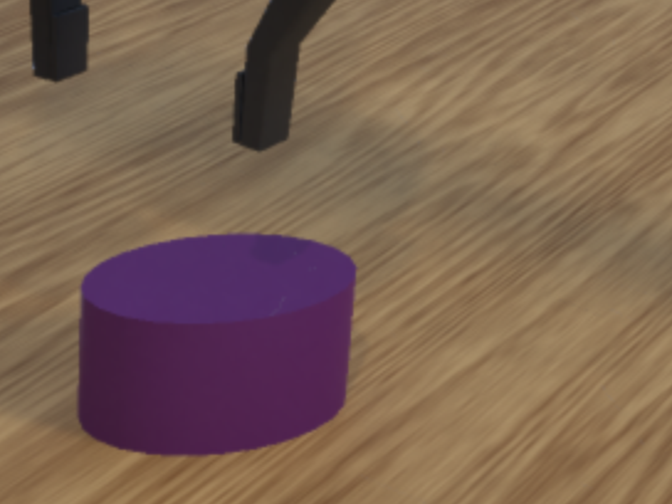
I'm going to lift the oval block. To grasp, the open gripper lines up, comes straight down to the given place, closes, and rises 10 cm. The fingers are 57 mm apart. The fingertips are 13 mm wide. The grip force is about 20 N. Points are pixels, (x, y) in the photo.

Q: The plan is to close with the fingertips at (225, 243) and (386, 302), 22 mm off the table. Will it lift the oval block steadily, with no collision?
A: No
